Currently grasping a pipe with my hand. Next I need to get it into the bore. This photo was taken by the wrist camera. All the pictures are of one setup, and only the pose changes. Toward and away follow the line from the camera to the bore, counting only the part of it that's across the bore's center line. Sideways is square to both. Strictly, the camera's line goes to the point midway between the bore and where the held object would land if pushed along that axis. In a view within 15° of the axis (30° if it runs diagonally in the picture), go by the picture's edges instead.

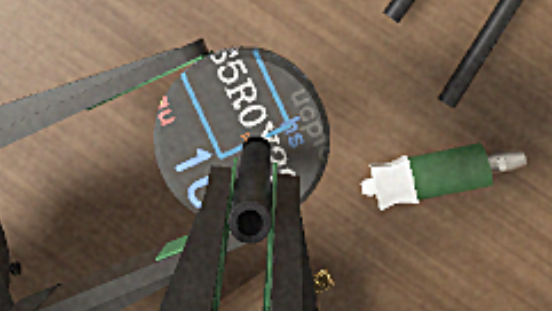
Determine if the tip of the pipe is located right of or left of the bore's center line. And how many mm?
0.0 mm
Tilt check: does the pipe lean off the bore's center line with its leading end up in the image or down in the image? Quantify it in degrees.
0°
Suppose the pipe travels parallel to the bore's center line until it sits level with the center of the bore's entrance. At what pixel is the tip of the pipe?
(256,150)

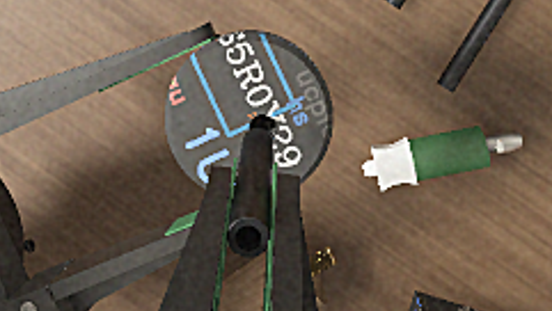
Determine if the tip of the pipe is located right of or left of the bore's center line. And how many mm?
Left, 1.2 mm
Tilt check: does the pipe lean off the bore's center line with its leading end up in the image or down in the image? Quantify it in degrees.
Up, 6°
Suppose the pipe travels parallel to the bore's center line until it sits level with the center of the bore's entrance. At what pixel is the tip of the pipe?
(258,130)

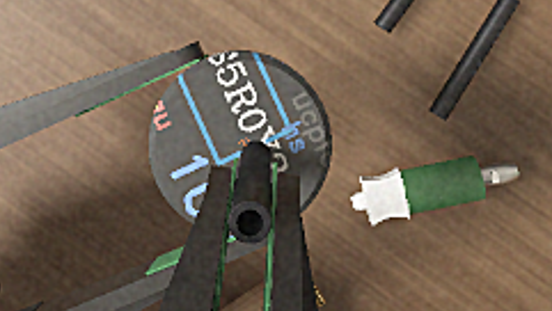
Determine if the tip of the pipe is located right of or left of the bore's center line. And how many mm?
0.0 mm
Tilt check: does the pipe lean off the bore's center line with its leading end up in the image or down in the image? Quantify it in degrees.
Up, 2°
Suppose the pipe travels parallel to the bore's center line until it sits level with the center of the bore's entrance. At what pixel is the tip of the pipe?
(255,156)

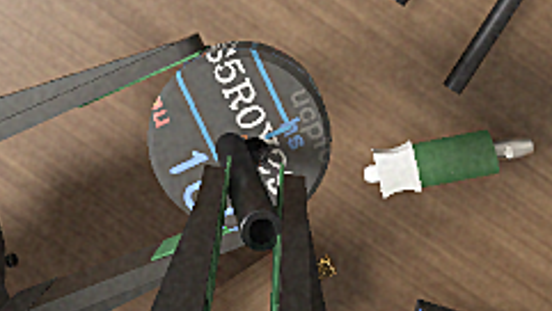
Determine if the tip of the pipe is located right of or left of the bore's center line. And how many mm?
Left, 6.4 mm
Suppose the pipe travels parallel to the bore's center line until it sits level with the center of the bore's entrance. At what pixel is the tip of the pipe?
(230,146)

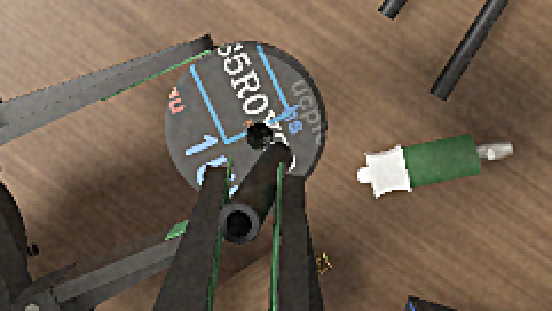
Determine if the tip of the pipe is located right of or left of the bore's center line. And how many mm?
Right, 5.2 mm
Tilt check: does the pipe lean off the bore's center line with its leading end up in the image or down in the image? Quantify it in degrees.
0°
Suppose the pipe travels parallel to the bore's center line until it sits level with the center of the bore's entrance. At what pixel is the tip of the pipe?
(277,138)

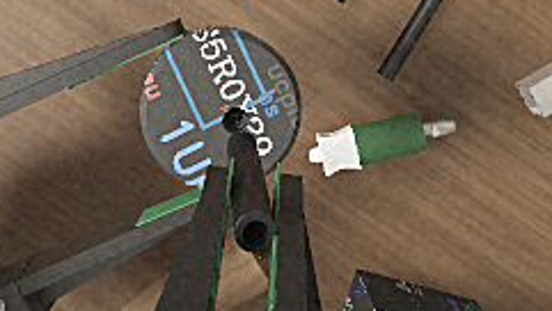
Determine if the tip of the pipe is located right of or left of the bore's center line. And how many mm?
Left, 0.7 mm
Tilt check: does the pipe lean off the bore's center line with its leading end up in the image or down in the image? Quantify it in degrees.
Up, 3°
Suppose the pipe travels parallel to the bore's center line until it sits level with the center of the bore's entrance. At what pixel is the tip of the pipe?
(233,125)

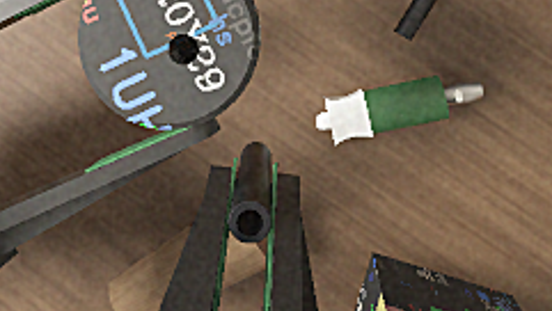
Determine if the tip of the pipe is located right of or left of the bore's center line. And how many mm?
Right, 18.7 mm
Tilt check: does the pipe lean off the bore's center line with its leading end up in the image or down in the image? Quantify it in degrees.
0°
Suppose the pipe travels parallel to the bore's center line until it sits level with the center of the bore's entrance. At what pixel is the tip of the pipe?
(256,156)

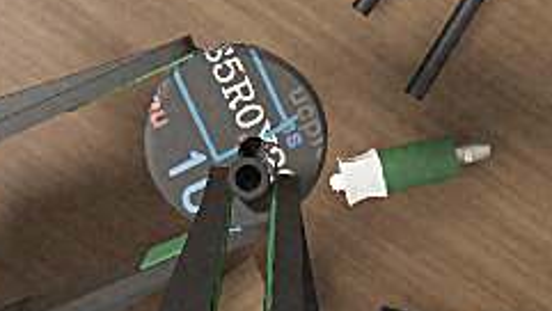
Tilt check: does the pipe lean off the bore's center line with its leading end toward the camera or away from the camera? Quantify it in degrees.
Away, 21°
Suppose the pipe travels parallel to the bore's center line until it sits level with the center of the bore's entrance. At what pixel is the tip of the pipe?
(258,194)
